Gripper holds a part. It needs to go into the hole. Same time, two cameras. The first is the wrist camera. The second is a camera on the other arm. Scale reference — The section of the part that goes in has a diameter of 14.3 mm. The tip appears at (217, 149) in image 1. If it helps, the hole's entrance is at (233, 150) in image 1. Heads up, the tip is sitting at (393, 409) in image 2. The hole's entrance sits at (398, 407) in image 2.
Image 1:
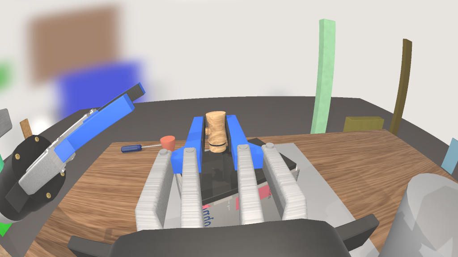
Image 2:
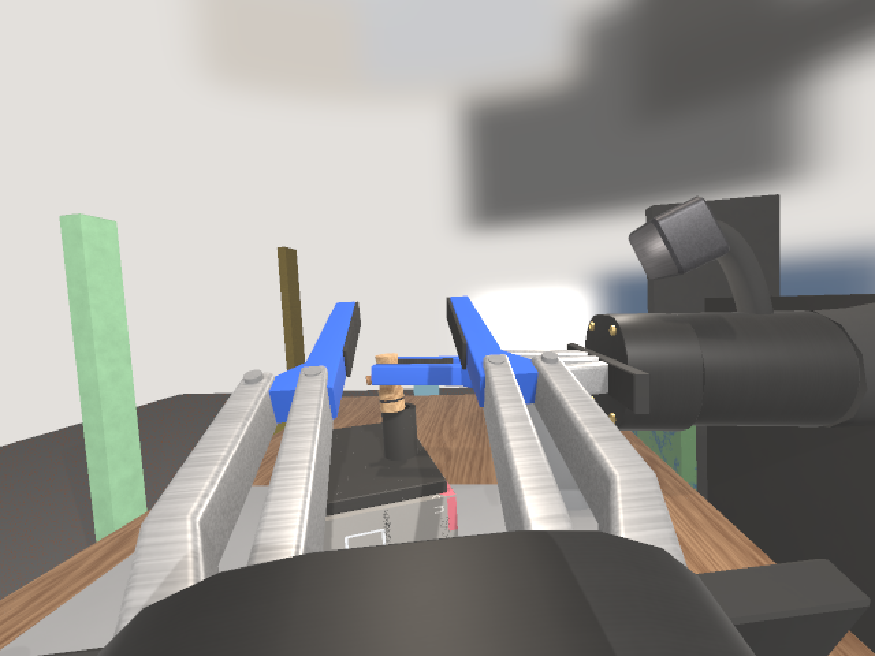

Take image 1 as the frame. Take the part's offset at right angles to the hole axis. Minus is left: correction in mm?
13.6 mm
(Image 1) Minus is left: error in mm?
-13.6 mm
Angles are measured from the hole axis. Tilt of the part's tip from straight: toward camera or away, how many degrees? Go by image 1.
Toward, 3°
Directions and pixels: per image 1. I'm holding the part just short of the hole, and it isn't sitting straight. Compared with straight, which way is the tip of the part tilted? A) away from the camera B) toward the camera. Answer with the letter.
B
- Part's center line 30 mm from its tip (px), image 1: (215, 115)
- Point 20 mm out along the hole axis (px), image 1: (233, 129)
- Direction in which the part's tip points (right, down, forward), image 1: [0.03, 0.94, 0.35]
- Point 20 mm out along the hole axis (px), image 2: (396, 375)
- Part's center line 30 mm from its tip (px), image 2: (386, 358)
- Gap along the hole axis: 2.5 mm
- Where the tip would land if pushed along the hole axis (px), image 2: (393, 413)
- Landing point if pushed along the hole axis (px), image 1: (218, 151)
